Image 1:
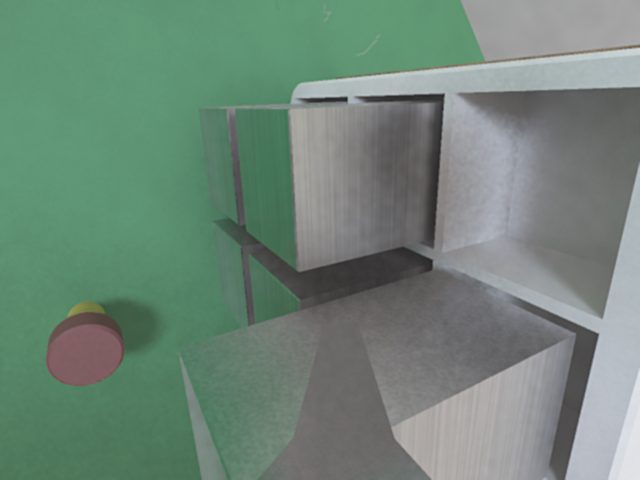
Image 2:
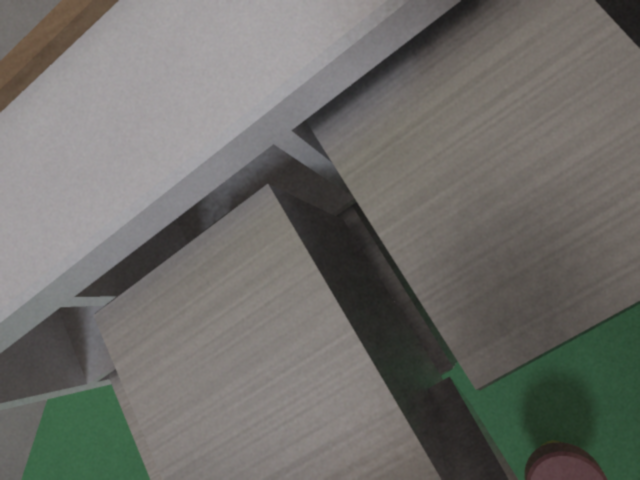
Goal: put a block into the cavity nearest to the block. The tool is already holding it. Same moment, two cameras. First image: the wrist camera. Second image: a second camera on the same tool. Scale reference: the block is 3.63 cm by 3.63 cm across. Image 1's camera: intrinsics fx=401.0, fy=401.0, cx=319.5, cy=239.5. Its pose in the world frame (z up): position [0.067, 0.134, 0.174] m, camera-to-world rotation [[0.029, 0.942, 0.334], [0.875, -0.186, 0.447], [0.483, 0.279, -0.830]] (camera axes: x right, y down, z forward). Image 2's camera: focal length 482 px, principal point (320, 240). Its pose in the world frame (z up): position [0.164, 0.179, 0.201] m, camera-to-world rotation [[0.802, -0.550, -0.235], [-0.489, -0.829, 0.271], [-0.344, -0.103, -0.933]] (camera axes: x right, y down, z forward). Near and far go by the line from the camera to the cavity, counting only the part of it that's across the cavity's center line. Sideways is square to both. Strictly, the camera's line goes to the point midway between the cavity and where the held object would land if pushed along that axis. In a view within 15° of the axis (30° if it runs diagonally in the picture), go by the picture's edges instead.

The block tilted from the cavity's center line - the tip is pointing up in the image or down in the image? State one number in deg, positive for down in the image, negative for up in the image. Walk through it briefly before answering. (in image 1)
Tip at (487, 362)
50 mm back along its center line: (304, 450)
If it were straight, that would be at (304, 448)
The difference has a component of 1.9 px down in the image
At about 5.9 px/mm, that's 1.9 / 5.9 = 0.3 mm
Its tail end leans asin(0.3 / 50) = 0° that way
So: 0
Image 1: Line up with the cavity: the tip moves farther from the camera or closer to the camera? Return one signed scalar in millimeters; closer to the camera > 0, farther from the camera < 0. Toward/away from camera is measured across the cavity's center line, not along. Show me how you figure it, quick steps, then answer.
Image 1: tip at (487, 362), cavity at (495, 365)
Image 2: tip at (235, 259), cavity at (236, 239)
Let g be the gap along the axis, d the offset away from image 1's camera, and s the offset downward in image 1
s ≈ -1.4 mm
In image 1 it looks 1.2 mm out along the axis: 0.73 g + 0.68 d + 0.01 s = 1.2
In image 2 it looks -1.9 mm across the axis (right is positive): 0.96 d + 0.29 s = -1.9
Solving: g = 3.1 mm, d = -1.6 mm
So: -1.6
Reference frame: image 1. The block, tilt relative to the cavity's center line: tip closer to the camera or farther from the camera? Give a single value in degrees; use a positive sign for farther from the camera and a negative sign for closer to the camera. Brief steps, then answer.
If it were straight, the block would be seen about 48° from end-on
It's seen about 48° from end-on
Its tail end leans 48 - 48 = 0°
So: 0
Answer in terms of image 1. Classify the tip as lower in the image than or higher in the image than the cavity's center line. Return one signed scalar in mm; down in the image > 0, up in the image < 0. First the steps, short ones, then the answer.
Tip at (487, 362), cavity at (495, 365)
Gap along the axis ≈ 3.1 mm
Pushed straight in, it lands at (496, 358)
Its miss has a component of 6.3 px up in the image
Scale that way ≈ 4.49 px/mm
Offset = 6.3 / 4.49 = 1.4 mm
So: -1.4
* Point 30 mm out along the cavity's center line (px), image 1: (400, 411)
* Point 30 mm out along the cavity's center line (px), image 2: (313, 385)
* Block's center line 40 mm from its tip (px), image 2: (343, 462)
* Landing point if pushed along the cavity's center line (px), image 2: (228, 245)
